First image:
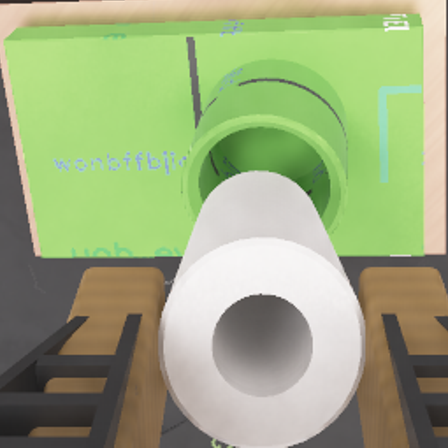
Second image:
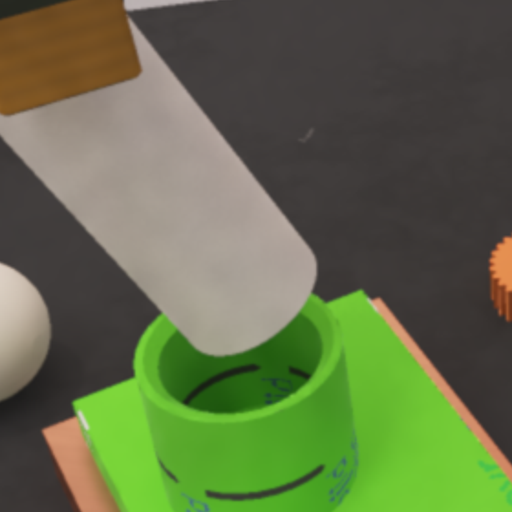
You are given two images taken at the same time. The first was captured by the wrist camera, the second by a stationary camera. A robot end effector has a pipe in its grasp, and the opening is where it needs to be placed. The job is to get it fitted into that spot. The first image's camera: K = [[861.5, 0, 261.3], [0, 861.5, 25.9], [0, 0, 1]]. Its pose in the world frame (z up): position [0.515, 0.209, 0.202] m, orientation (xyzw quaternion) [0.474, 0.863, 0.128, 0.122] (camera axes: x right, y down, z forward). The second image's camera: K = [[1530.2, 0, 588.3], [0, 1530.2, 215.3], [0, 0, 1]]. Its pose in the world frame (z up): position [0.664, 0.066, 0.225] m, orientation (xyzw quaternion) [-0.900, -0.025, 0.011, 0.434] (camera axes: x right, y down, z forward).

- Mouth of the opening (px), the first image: (263, 191)
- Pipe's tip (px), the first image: (258, 233)
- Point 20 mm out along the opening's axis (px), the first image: (253, 250)
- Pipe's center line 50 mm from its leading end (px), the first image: (260, 305)
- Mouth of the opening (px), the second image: (239, 346)
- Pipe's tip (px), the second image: (251, 295)
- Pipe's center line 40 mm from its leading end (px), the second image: (102, 120)
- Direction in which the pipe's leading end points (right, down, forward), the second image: [0.38, 0.66, 0.65]
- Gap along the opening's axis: 9.7 mm
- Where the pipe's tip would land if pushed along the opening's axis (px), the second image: (259, 340)
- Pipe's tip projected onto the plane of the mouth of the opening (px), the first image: (262, 206)

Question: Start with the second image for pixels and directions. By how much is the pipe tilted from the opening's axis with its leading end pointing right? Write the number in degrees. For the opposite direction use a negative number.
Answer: 23

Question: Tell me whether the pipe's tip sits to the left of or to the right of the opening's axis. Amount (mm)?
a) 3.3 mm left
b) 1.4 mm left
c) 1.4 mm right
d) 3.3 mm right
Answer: d

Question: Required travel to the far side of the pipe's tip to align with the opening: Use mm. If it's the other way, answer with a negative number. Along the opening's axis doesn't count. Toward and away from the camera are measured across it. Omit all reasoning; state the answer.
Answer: -0.5

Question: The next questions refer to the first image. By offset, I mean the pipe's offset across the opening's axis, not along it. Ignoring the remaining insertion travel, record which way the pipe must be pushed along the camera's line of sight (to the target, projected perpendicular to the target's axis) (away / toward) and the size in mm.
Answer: Toward, 3.3 mm
